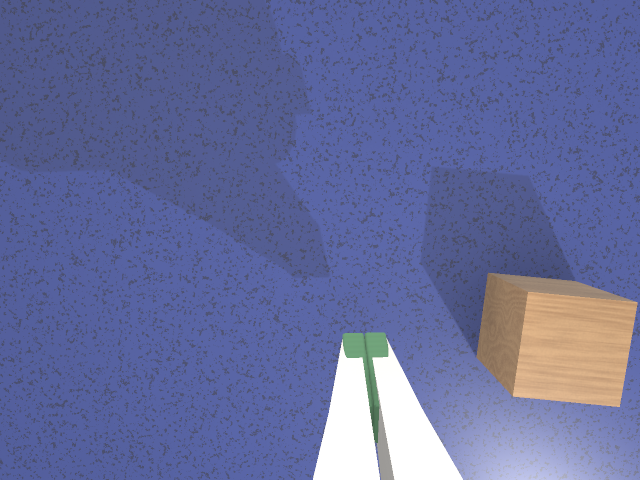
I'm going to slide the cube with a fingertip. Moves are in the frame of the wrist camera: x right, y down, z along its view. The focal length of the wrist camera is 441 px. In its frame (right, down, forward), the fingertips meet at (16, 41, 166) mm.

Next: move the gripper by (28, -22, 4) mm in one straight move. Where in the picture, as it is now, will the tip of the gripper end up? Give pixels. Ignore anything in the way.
(434, 290)

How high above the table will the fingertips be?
23 mm

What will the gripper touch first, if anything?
Nothing

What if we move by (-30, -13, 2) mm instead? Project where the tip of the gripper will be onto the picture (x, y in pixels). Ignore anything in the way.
(284, 313)

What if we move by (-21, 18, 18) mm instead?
(309, 383)
